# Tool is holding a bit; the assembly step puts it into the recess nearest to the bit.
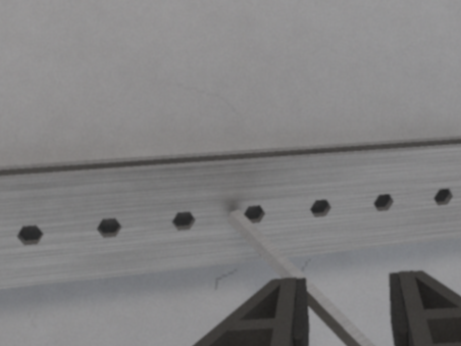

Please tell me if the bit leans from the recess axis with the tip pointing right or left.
Left

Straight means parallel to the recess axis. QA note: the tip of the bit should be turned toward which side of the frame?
Right

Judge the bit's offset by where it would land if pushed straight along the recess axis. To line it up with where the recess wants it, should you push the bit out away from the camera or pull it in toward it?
Push out

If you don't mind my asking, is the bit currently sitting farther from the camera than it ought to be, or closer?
closer

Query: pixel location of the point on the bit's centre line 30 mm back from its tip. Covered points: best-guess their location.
[326, 311]

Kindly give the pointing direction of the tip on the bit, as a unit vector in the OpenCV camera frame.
[-0.58, -0.37, 0.72]

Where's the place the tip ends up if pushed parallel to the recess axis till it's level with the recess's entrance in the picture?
[233, 212]

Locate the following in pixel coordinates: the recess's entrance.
[254, 214]

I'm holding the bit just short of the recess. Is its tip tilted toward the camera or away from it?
Toward the camera.

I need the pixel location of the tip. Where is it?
[234, 217]

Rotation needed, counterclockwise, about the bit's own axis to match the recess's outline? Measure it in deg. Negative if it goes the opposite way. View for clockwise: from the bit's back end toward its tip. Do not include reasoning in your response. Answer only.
-6

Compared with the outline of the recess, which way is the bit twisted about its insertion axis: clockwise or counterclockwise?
It's twisted counterclockwise.

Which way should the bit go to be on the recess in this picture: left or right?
right

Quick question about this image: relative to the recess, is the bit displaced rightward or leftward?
It's displaced leftward.

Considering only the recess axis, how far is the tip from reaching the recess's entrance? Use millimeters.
1.6 mm

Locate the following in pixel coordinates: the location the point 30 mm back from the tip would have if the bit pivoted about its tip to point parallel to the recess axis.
[268, 313]
